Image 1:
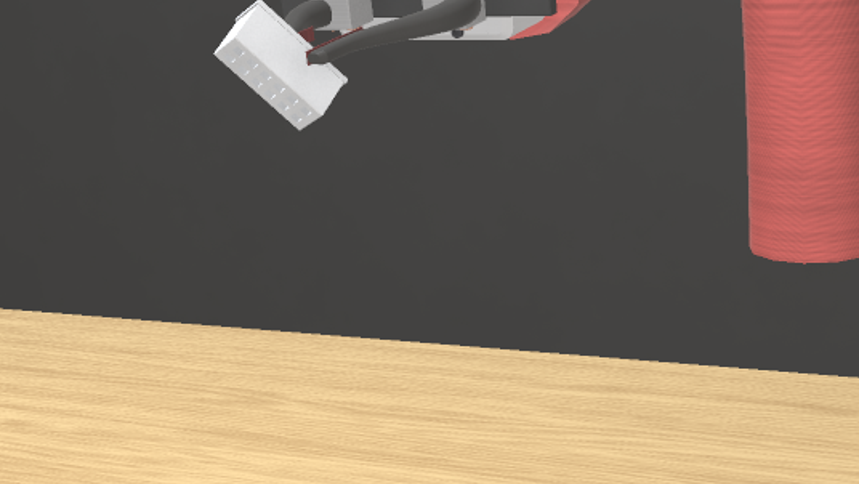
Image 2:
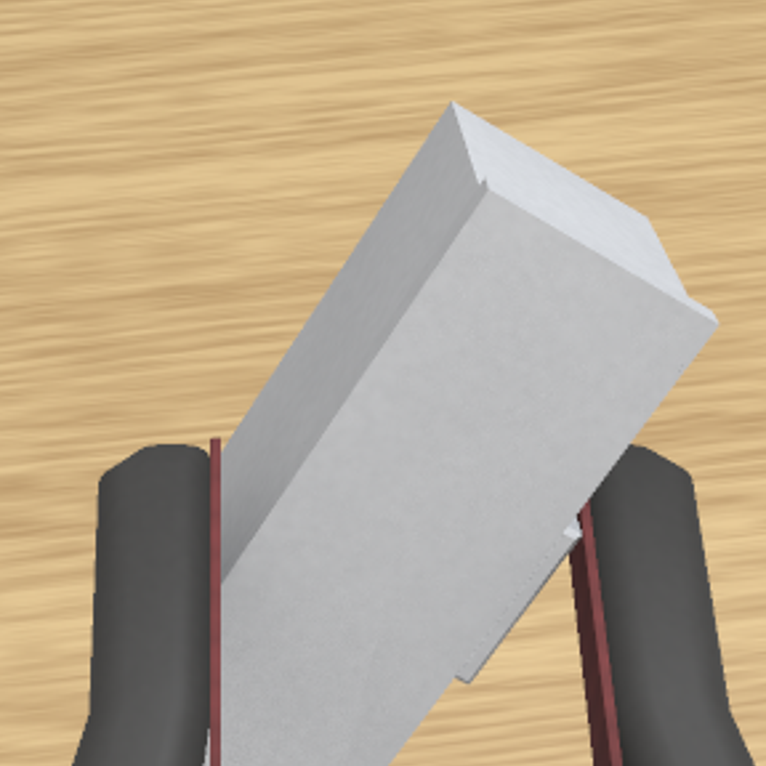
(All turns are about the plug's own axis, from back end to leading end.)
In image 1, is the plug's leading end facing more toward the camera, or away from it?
toward

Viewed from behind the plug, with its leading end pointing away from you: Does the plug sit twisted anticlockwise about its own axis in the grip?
no

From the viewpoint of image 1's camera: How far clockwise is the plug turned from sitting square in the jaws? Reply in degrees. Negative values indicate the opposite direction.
-31

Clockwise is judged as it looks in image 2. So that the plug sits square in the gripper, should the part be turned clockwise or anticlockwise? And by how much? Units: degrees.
anticlockwise, 31°

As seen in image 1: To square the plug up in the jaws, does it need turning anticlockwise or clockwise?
clockwise
